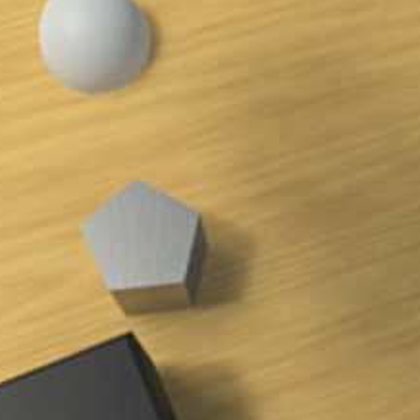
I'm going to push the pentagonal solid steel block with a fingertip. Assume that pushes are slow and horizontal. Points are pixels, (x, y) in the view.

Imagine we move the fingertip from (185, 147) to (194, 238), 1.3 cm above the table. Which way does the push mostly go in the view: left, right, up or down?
down

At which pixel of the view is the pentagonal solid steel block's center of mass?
(148, 253)

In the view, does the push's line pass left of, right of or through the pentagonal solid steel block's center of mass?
Right of it

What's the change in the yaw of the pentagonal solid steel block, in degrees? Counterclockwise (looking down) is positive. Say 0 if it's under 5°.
-33
